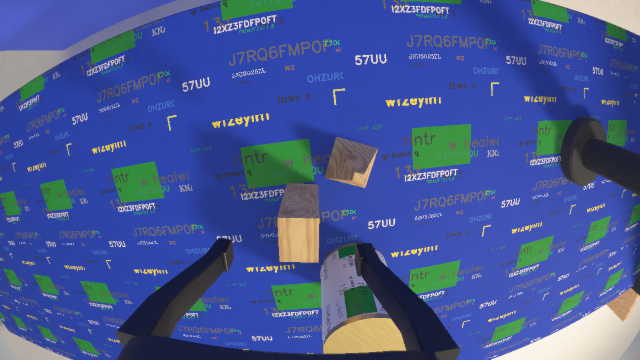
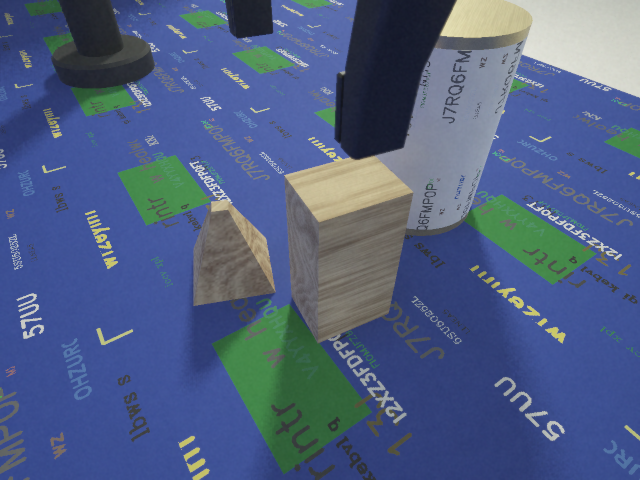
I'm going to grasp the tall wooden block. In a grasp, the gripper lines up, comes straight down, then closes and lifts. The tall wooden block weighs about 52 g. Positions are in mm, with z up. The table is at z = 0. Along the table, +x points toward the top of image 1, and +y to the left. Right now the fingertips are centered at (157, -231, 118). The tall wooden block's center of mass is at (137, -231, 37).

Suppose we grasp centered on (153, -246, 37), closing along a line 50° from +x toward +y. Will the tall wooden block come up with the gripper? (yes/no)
no
